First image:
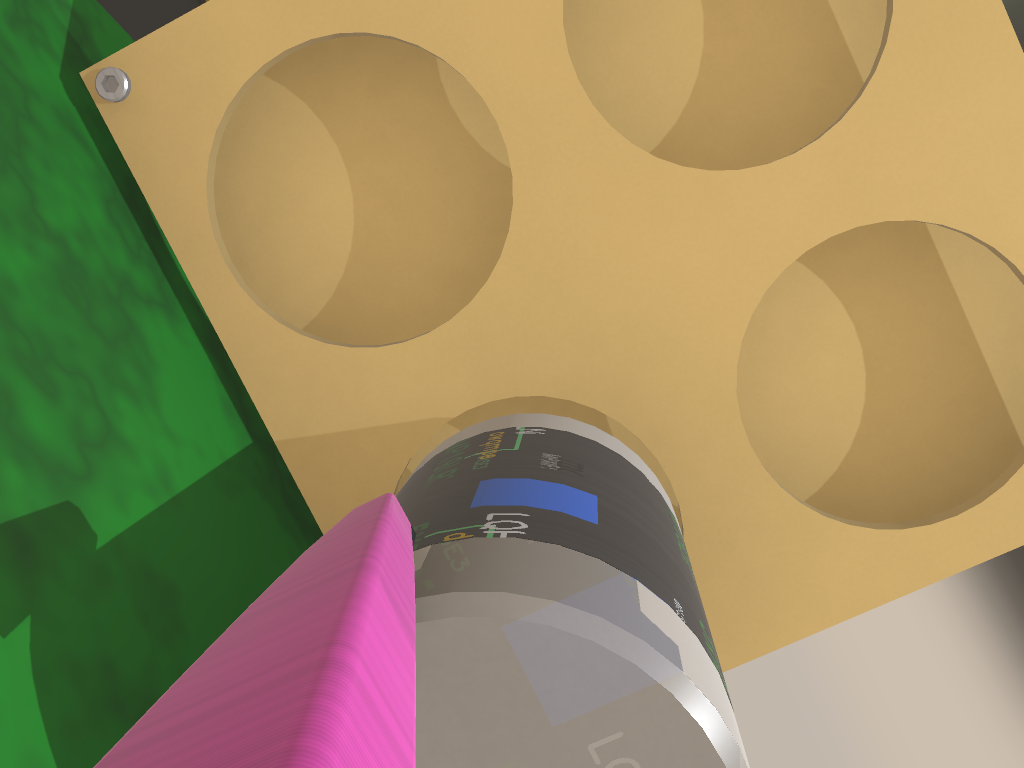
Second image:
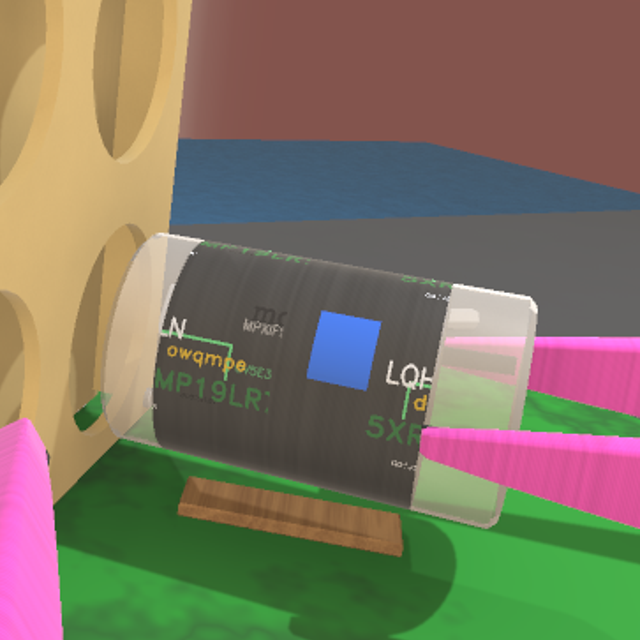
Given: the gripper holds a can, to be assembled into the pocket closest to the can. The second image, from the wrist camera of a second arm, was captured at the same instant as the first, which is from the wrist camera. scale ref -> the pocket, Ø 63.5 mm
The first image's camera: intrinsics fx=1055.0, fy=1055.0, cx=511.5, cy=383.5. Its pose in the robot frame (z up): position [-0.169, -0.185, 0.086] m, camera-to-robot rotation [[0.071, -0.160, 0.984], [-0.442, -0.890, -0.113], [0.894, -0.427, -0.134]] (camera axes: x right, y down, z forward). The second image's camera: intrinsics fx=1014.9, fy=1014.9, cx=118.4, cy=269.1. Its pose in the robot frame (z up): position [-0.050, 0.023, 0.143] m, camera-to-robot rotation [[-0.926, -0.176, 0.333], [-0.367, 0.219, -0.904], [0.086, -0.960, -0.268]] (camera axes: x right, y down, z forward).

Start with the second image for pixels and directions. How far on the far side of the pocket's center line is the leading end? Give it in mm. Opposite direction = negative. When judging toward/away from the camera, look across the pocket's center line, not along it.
0.5

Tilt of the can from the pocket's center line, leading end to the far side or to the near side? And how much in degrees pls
0°

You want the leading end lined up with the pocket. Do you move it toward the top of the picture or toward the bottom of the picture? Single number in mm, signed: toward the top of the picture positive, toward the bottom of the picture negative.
-0.3
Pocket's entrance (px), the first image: (533, 542)
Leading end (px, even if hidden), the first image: (533, 556)
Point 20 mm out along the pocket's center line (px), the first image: (528, 574)
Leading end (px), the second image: (138, 334)
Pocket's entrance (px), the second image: (113, 329)
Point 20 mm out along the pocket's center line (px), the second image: (178, 343)
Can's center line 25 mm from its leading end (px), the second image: (220, 351)
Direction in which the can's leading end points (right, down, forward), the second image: [-0.93, -0.18, 0.33]
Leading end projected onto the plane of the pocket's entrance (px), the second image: (114, 329)
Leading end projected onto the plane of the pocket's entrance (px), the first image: (535, 544)

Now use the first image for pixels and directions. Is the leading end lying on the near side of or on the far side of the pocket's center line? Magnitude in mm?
0.4 mm to the far side
